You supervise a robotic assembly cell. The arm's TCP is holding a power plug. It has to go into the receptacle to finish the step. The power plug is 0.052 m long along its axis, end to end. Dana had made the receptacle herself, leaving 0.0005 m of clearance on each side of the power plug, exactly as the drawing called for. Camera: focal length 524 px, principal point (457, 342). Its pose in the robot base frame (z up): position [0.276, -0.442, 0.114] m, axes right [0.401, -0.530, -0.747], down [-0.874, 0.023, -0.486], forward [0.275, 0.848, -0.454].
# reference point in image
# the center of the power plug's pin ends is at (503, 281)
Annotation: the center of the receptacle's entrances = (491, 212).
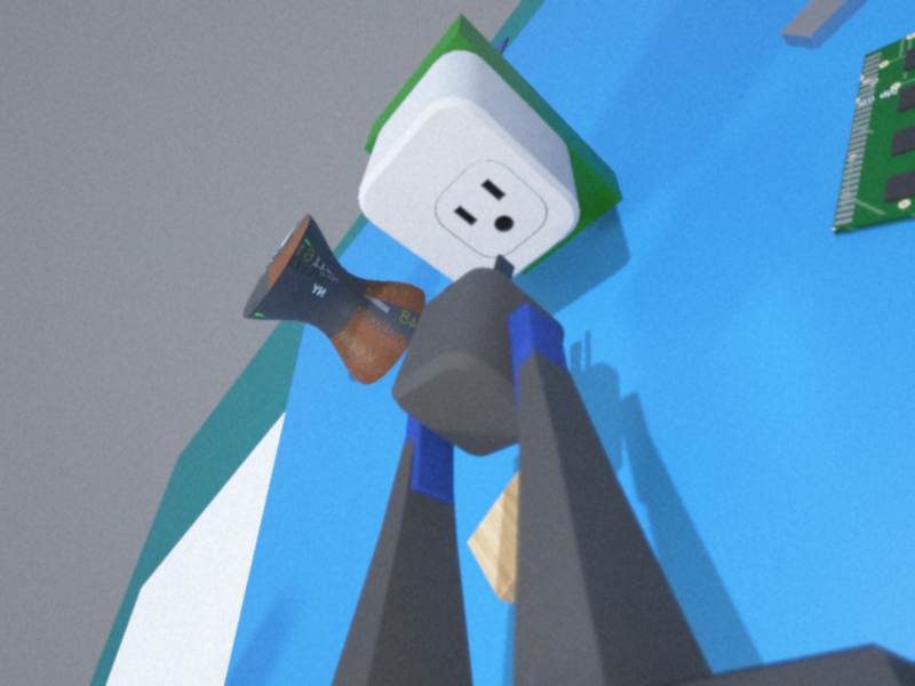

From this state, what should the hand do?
Tilt the power plug's tail end 9.9° right, pivoting on its tip. Shift the power plug 4 mm left and 12 mm toward the camera. Then push it straight in.
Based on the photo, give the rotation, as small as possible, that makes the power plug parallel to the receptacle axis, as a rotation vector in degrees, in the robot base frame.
[4, -6, 7]
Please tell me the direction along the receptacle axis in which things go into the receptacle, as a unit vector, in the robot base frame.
[0.84, 0.54, 0.00]
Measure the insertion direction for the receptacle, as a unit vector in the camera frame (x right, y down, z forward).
[0.06, -0.73, 0.69]
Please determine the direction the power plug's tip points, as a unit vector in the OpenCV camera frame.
[0.23, -0.72, 0.66]
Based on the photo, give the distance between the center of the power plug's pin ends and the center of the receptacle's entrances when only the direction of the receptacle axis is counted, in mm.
20 mm
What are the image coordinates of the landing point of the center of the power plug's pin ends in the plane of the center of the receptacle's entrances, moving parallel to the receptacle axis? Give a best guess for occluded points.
(503, 243)
